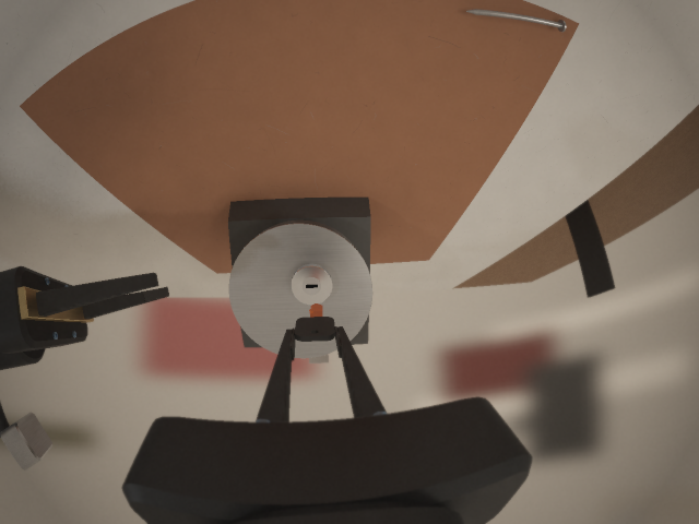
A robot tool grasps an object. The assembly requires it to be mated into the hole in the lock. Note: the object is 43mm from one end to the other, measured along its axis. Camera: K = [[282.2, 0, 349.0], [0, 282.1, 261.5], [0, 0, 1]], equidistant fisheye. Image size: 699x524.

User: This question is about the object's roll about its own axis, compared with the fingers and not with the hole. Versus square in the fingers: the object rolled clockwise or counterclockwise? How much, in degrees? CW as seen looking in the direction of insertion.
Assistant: 0 degrees
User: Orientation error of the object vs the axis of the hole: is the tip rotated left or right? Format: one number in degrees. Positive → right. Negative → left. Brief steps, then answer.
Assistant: Tip at (316, 305)
30 mm back along its center line: (315, 327)
If it were straight, that would be at (316, 326)
The difference has a component of 1.5 px left
At about 1.74 px/mm, that's 1.5 / 1.74 = 0.9 mm
Its tail end leans asin(0.9 / 30) = 2° that way, so its tip points right
So: +2
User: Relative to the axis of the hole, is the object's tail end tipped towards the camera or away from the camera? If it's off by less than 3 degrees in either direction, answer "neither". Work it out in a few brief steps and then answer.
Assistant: If it were straight, the object would be seen about 24° from end-on
It's seen about 25° from end-on
Its tail end leans 25 - 24 = 1° away from the camera, so its tip points towards the camera
So: neither
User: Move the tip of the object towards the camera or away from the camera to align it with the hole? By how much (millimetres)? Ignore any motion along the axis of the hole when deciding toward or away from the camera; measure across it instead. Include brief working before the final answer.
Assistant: Tip at (316, 305), hole at (311, 286)
Gap along the axis ≈ 28.9 mm
Pushed straight in, it lands at (316, 290)
Its miss has a component of 3.9 px away from the camera
Scale that way ≈ 1.22 px/mm
Offset = 3.9 / 1.22 = 3.2 mm
So: Towards, 3.2 mm
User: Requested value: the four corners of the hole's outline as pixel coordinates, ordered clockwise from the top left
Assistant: (305, 284), (317, 284), (317, 287), (305, 288)
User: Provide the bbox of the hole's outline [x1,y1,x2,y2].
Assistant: [305, 284, 317, 288]
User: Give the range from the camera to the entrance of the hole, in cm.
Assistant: 21.6 cm
